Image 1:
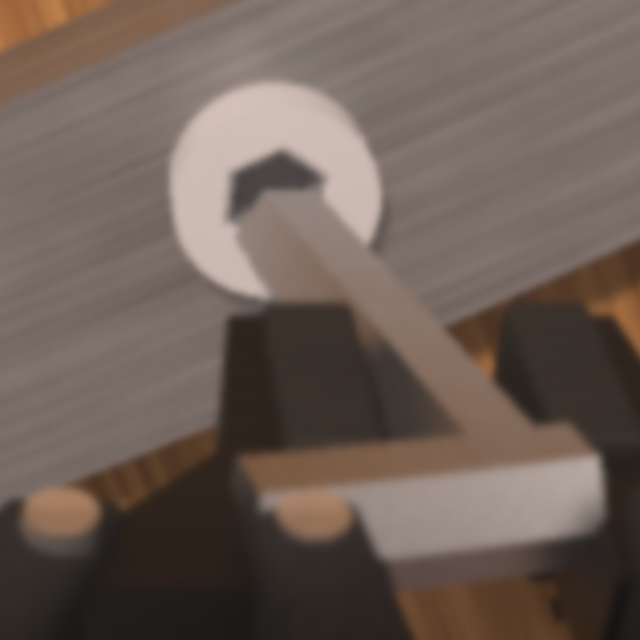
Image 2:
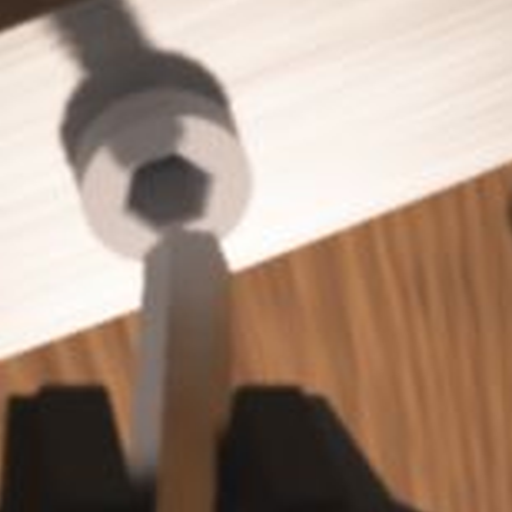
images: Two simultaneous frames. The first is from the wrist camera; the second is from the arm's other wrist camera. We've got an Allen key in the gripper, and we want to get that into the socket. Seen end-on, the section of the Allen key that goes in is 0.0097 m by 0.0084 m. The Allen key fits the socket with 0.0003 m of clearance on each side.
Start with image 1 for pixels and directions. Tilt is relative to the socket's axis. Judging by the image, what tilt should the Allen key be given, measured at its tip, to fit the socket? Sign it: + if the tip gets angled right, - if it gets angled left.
11°
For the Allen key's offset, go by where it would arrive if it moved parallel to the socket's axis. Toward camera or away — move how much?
1.8 mm away from the camera.
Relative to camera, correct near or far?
Far
